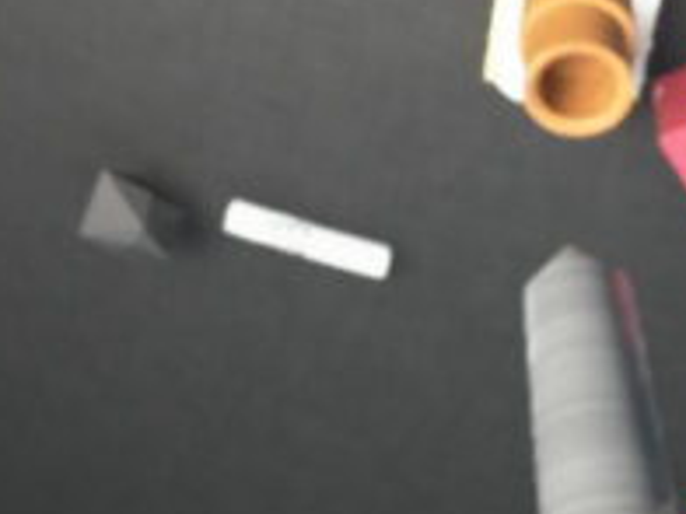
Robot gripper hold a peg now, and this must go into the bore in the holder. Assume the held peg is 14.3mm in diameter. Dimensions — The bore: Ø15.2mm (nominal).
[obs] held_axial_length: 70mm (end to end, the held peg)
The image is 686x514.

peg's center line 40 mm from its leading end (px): [602, 468]

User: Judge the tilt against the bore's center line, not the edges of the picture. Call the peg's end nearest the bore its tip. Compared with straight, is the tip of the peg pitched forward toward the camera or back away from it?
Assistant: The tip is pitched forward toward the camera.

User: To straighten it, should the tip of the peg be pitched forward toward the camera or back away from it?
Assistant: The tip should be pitched back away from the camera.

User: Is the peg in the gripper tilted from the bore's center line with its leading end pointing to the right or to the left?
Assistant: left

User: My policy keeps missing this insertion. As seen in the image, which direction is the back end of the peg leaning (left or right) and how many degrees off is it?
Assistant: Right, 4 degrees
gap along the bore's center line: 52.2 mm
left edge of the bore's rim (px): [536, 90]
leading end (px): [574, 257]
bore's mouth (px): [577, 91]
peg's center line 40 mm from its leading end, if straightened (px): [575, 458]
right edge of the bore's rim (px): [618, 91]
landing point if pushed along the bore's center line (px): [573, 88]
